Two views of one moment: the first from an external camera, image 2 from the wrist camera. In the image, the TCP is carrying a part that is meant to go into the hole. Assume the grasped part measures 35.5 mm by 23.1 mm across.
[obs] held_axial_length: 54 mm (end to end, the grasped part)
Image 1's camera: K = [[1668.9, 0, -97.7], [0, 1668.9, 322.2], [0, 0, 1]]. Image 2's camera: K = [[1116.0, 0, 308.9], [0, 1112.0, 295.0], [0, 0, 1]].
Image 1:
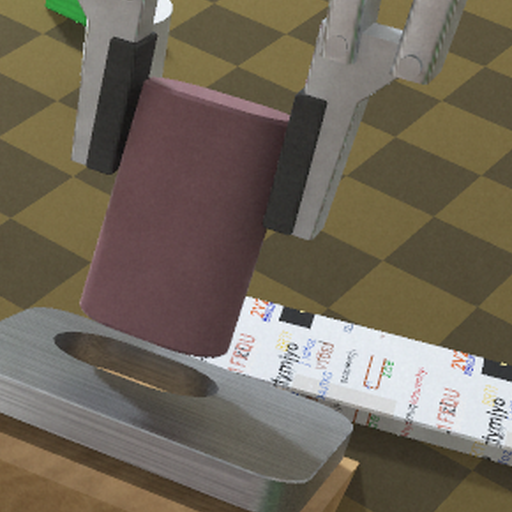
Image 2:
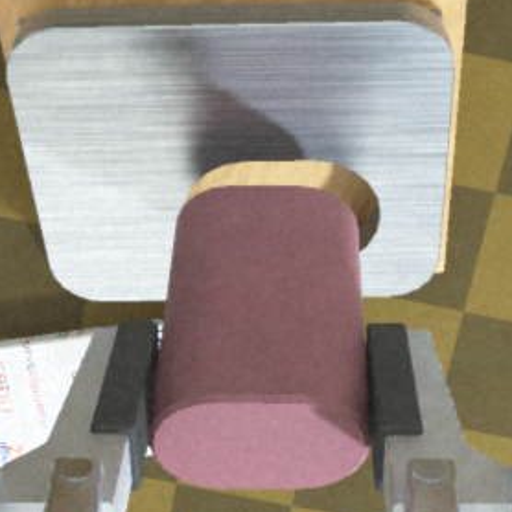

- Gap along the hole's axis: 10.1 mm

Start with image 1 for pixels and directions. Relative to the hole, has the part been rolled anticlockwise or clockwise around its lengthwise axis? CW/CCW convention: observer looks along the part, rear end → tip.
Clockwise
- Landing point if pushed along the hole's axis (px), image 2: x=268, y=198
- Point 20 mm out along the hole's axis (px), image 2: x=280, y=282
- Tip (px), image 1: x=152, y=330

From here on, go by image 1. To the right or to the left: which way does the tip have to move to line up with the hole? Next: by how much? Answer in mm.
Left, 1.5 mm

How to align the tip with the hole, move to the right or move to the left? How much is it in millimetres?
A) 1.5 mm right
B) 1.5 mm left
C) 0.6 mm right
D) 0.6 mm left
B
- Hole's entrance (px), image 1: x=135, y=363
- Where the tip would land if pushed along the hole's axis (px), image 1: x=139, y=371
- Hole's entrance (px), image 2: x=282, y=216

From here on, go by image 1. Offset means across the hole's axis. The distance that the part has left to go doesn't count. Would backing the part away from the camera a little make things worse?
No
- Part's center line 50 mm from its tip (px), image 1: x=216, y=118
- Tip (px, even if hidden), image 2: x=266, y=229
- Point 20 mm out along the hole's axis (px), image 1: x=159, y=282
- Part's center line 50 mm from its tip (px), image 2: x=260, y=426

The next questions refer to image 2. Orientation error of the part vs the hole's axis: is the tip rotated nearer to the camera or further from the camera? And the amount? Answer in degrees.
0°
